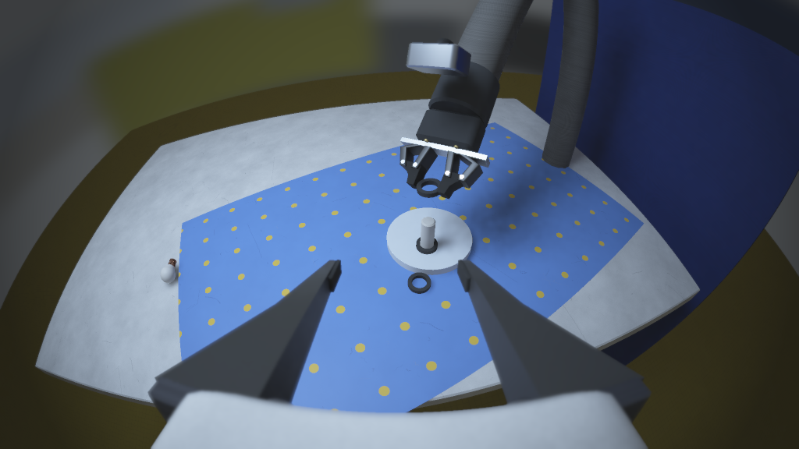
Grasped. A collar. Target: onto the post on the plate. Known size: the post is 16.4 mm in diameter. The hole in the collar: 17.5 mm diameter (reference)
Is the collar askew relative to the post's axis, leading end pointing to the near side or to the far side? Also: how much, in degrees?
1 deg to the far side
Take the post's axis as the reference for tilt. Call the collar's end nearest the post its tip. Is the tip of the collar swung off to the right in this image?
Yes.
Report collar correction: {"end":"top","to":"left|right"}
{"end":"top","to":"right"}
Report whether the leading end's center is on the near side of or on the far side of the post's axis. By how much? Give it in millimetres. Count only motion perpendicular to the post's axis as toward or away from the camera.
2 mm to the near side
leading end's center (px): (429, 189)
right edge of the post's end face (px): (434, 221)
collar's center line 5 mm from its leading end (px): (429, 185)
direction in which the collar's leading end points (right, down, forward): [0.13, 0.72, 0.69]
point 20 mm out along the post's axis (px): (429, 207)
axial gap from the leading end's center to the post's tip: 45 mm
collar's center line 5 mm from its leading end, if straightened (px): (430, 185)
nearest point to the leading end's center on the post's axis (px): (430, 188)
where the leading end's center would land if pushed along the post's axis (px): (427, 222)
